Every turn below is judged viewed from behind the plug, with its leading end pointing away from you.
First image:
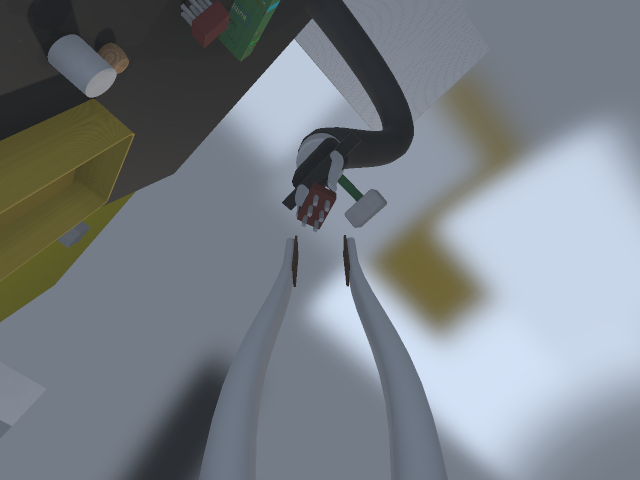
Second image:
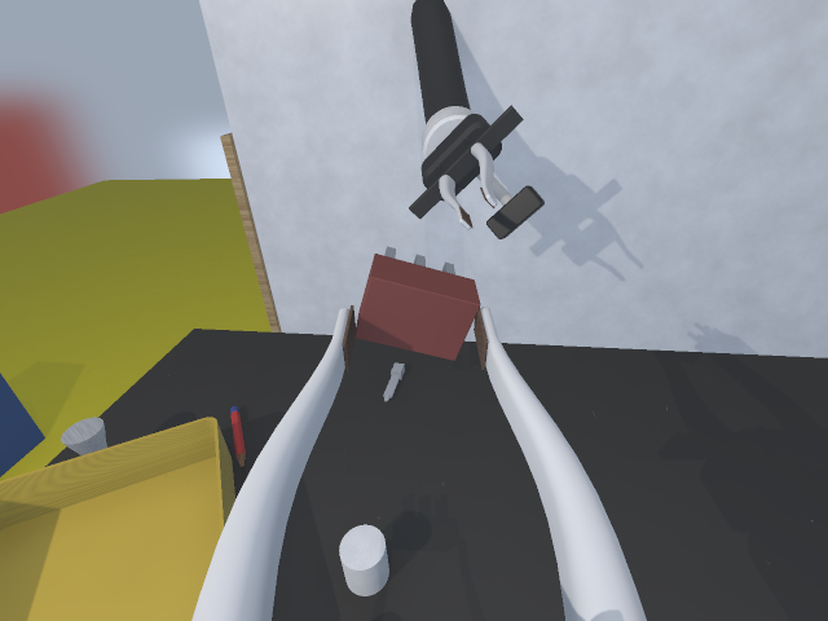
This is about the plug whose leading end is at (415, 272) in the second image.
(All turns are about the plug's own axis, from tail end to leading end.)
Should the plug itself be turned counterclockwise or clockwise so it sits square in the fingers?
Counterclockwise
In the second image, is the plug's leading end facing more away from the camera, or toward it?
Away
